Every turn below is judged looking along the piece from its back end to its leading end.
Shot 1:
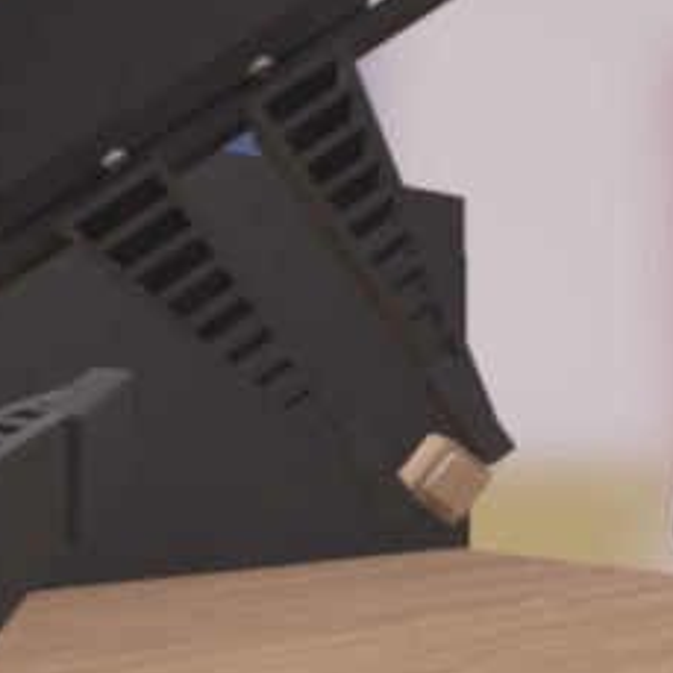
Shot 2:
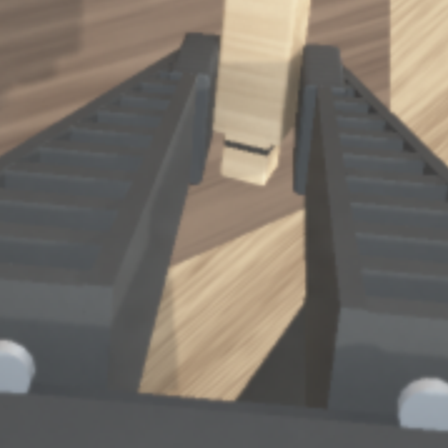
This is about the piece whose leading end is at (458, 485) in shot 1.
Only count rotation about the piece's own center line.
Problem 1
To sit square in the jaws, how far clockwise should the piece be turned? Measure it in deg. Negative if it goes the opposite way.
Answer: -15
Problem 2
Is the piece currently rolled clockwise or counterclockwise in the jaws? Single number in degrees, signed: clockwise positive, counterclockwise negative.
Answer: 15
